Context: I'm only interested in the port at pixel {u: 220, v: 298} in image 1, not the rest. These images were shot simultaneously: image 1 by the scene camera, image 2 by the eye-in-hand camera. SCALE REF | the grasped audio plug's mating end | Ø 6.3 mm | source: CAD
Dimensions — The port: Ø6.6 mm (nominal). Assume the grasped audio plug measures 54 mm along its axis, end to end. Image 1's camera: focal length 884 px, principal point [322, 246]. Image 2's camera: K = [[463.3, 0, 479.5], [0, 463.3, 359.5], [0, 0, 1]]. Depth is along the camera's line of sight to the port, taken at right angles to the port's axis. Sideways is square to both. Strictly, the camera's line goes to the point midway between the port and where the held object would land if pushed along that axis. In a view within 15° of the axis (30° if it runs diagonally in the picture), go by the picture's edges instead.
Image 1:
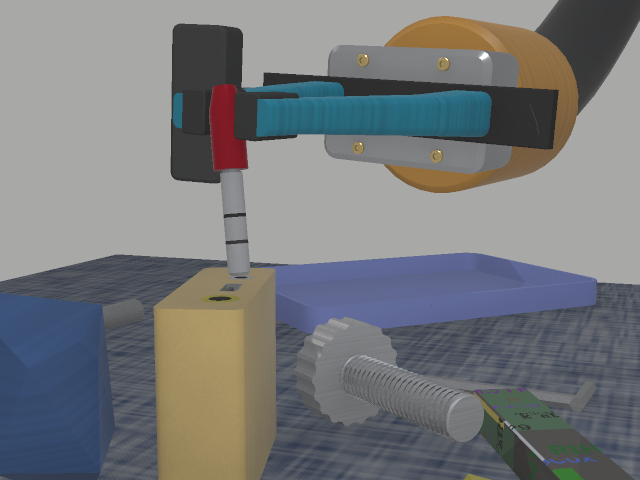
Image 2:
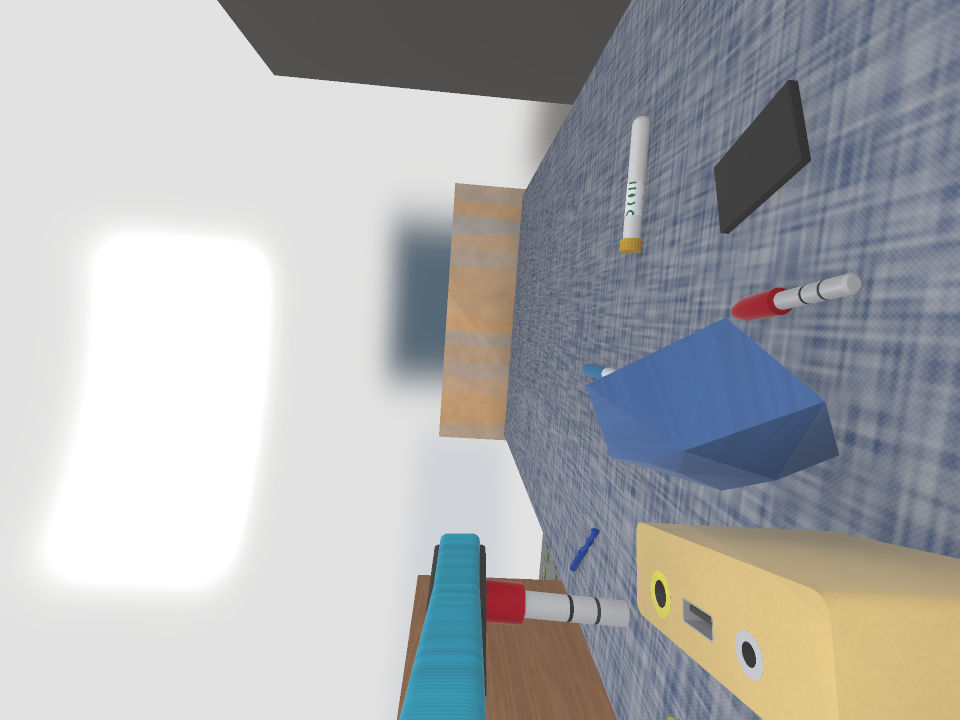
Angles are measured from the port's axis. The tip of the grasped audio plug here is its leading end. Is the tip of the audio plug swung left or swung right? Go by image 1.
It's swung right.

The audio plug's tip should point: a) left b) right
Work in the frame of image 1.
a

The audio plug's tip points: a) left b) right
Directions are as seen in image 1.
b

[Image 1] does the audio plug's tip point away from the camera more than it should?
no

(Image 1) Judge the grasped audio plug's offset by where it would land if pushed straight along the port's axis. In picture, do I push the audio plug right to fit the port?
No

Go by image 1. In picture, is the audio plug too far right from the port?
Yes

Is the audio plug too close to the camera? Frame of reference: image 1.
Yes.

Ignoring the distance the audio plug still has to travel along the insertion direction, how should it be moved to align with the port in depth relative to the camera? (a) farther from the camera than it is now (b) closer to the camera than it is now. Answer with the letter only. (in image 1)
a
